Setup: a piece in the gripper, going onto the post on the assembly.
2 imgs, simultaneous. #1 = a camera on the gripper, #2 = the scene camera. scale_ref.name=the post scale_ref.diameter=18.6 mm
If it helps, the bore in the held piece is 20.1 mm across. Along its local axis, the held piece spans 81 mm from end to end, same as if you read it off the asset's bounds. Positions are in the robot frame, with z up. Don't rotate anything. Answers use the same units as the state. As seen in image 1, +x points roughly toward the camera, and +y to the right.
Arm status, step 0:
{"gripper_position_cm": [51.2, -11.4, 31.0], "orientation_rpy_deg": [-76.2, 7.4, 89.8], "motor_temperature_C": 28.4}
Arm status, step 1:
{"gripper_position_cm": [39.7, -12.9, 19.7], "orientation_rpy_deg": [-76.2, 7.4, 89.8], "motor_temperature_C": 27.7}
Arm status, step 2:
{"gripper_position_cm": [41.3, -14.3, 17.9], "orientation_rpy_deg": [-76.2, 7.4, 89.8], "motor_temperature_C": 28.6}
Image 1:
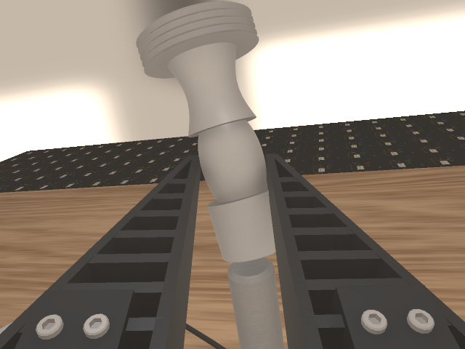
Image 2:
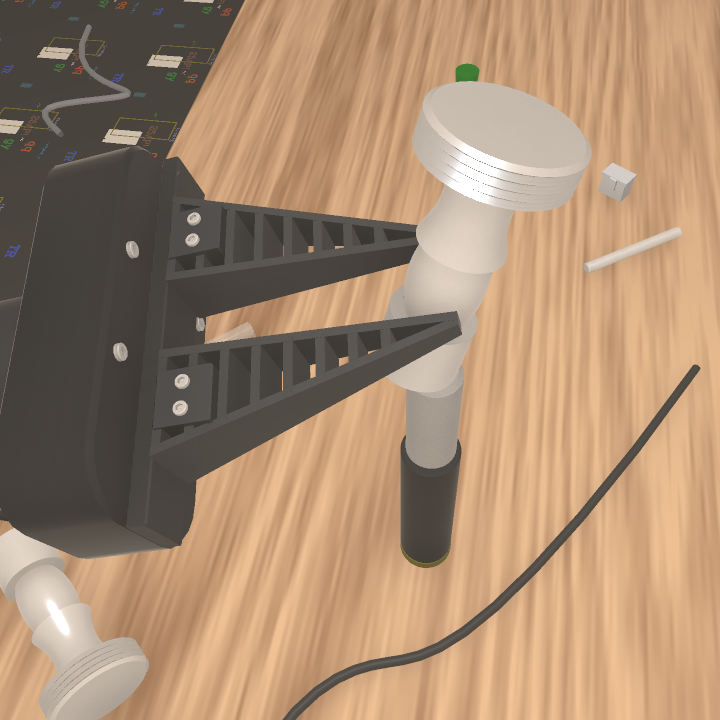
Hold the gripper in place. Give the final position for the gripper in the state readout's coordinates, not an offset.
[41.3, -14.3, 17.9]
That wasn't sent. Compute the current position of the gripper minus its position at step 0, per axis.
[-9.9, -2.9, -13.1]
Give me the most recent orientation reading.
[-76.2, 7.4, 89.8]
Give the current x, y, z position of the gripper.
[41.3, -14.3, 17.9]
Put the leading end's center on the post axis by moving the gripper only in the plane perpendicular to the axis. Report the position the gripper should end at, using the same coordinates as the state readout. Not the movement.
[40.6, -14.7, 17.9]
